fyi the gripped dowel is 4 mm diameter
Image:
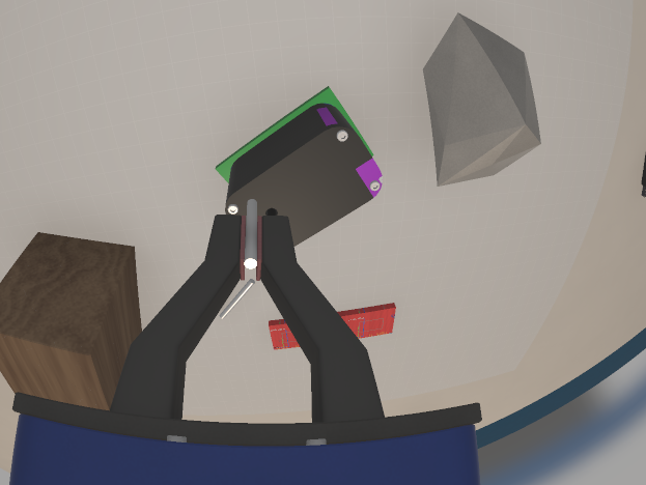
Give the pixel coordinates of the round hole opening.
(271, 213)
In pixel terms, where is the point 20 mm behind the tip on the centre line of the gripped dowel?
(251, 229)
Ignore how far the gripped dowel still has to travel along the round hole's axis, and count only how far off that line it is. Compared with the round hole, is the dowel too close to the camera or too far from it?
Too close
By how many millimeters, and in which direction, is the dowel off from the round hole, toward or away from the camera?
7.9 mm toward the camera
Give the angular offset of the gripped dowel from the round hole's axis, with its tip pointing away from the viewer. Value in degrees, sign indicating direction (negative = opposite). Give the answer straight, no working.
2.3
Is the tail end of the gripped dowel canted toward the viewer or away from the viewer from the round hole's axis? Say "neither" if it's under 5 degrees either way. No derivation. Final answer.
neither
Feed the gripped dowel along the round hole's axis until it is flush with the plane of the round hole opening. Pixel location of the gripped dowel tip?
(252, 197)
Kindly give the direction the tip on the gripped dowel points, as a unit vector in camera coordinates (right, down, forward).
[0.02, -0.52, 0.85]
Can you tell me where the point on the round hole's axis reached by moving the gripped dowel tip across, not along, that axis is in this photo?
(272, 219)
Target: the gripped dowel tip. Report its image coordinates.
(252, 203)
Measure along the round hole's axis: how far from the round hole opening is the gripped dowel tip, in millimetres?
4.8 mm
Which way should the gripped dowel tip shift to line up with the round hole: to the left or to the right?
Right
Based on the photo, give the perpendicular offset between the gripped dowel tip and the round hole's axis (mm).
11.2 mm
